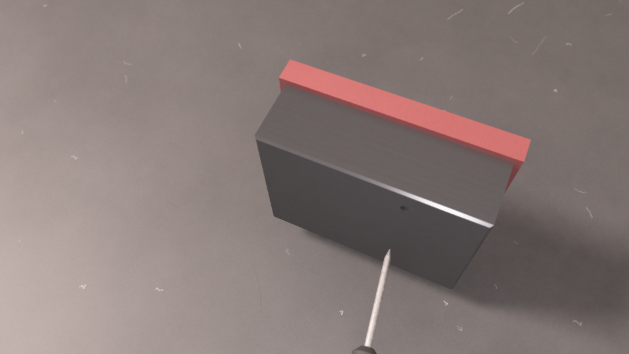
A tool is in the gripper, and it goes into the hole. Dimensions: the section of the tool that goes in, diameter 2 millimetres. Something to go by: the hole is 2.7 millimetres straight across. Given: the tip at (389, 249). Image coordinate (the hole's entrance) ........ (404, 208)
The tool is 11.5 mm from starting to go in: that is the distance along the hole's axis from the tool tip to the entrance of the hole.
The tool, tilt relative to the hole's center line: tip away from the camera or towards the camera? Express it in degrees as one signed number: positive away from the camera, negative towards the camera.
1
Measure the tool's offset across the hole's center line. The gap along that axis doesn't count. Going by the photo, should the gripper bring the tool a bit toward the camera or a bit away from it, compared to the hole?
A bit toward the camera, 5.6 mm.
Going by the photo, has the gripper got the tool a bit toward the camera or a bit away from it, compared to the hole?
A bit away from the camera, 5.6 mm.
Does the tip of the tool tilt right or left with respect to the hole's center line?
left
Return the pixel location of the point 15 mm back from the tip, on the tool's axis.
(378, 297)
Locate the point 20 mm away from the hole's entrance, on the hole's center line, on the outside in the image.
(380, 267)
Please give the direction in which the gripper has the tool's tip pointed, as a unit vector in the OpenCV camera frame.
[0.27, -0.84, 0.47]
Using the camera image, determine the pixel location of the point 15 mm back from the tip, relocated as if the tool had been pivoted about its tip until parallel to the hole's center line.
(371, 294)
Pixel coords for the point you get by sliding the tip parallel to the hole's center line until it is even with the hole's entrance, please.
(403, 217)
